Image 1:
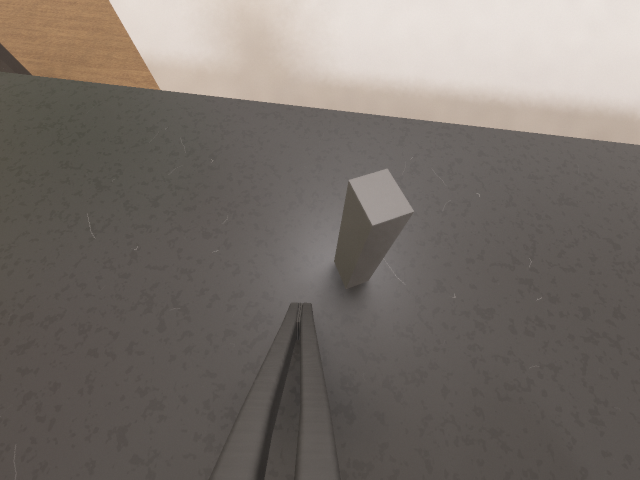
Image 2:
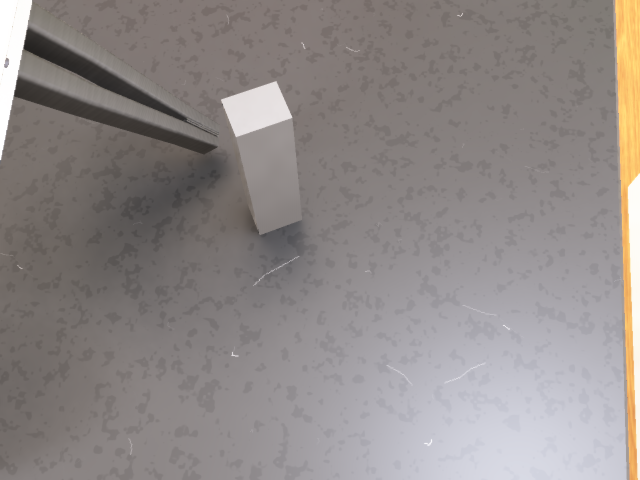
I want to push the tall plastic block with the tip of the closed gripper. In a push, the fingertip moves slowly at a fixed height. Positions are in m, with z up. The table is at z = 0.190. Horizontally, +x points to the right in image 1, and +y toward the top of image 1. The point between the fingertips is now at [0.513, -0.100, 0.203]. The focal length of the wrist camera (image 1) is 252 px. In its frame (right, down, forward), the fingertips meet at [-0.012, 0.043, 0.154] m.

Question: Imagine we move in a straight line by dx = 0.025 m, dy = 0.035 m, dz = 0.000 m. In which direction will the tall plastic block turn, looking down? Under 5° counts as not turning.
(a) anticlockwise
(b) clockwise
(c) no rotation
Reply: b

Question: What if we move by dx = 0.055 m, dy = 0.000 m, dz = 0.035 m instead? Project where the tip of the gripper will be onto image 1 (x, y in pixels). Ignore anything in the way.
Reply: [410, 299]

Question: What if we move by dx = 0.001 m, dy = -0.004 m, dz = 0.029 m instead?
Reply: [298, 308]
